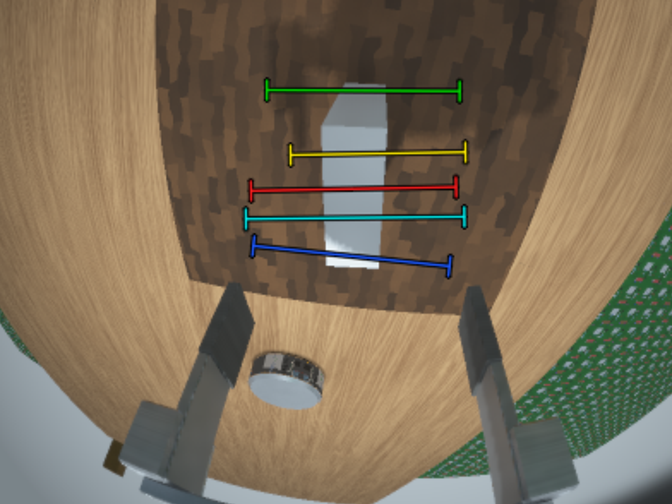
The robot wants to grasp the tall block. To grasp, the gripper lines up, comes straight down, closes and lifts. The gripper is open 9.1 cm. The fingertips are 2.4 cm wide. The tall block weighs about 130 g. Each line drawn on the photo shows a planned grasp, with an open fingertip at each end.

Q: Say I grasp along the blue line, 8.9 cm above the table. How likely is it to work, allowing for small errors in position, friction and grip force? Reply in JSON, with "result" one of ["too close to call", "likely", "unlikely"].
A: {"result": "unlikely"}
